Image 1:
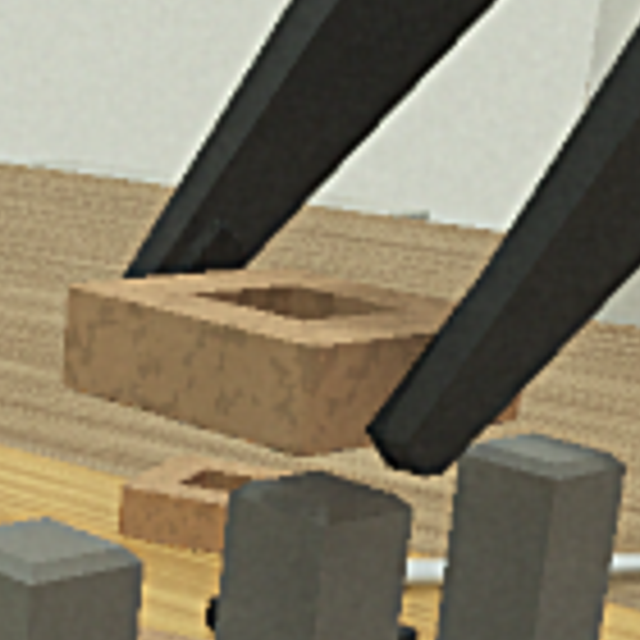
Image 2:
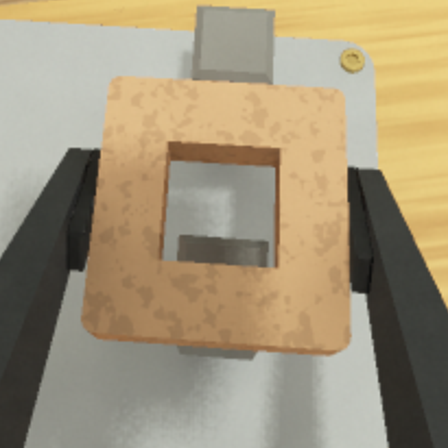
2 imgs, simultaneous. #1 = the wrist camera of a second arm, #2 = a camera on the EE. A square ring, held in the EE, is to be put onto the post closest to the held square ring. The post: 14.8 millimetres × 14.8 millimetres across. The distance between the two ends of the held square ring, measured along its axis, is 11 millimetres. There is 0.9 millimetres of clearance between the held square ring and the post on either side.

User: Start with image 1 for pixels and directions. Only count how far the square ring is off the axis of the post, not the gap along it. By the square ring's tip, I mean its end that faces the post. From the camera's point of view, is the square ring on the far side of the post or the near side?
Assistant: The near side
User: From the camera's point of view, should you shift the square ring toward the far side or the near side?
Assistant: The far side
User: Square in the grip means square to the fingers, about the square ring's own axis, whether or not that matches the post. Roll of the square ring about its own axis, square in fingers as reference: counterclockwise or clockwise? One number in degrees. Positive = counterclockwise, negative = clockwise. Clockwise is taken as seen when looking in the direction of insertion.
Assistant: 0
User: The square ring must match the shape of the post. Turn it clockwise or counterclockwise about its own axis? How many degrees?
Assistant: 0°
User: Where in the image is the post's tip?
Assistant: (322, 487)
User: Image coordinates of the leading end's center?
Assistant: (287, 403)
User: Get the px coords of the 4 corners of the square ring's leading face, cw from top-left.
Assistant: (54, 384), (277, 358), (524, 421), (300, 459)
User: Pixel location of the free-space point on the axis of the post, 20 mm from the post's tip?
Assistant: (341, 312)
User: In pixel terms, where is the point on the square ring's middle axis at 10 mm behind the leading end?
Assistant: (297, 311)
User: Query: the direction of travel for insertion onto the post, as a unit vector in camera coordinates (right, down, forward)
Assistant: [-0.06, 0.96, 0.28]
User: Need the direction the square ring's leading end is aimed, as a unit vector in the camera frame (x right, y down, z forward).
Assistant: [-0.06, 0.96, 0.28]
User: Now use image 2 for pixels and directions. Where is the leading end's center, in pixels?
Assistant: (220, 218)
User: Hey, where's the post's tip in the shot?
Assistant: (221, 284)
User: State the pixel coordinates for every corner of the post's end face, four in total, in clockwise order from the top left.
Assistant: (187, 242), (259, 248), (256, 328), (181, 322)
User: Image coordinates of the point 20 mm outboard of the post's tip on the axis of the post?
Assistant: (223, 264)
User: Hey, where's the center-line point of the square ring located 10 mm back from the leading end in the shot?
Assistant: (221, 203)
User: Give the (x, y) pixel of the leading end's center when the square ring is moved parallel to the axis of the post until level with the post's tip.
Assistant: (219, 231)
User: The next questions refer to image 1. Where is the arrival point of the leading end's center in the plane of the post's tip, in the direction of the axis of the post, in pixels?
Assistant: (278, 498)
